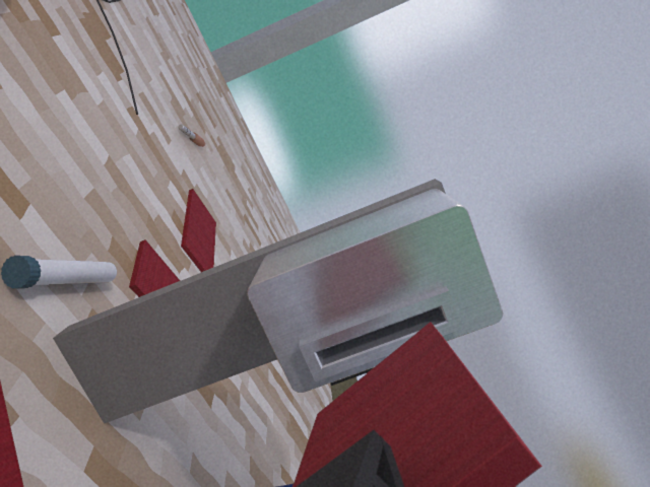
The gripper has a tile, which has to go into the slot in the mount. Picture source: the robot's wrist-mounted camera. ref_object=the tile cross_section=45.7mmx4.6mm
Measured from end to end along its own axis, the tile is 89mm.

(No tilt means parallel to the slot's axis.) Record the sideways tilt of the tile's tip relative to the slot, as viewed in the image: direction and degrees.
Right, 2°

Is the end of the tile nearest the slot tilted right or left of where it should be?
right

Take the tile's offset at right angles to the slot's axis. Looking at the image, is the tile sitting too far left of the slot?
Yes

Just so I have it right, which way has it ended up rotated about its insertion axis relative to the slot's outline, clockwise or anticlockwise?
Anticlockwise

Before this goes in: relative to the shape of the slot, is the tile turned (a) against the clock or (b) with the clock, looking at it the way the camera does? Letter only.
a

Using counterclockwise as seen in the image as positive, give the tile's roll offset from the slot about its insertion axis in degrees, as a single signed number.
18

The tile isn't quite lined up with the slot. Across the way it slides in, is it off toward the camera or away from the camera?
away

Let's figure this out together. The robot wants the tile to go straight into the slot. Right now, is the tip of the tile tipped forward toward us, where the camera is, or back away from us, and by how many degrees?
Back away from us, 15 degrees.

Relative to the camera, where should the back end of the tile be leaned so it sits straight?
Away from the camera
